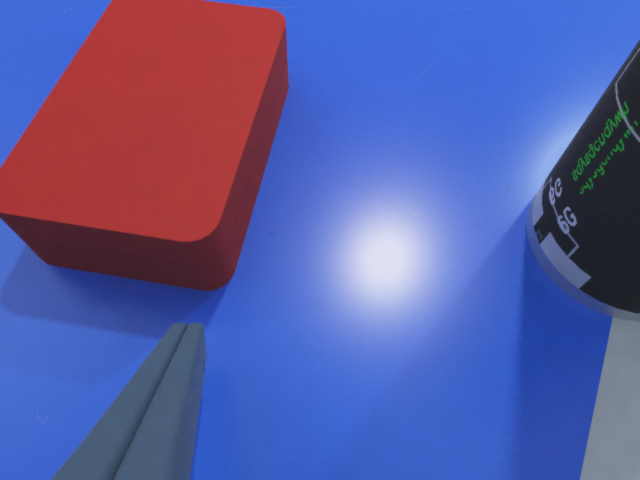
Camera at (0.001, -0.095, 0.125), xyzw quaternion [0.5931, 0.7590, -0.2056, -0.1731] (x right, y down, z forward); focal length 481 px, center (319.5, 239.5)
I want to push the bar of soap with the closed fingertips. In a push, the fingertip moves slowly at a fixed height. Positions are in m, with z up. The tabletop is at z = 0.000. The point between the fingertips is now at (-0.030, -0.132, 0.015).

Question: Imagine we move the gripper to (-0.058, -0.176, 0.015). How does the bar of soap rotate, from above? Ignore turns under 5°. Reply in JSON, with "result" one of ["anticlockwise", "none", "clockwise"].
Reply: {"result": "clockwise"}

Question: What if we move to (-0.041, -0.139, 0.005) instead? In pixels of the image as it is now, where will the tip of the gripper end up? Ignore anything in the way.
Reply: (190, 305)

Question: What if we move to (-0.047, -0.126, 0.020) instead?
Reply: (238, 270)

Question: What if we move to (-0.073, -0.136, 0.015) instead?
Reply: (236, 194)

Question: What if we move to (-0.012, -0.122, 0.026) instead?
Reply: (192, 416)
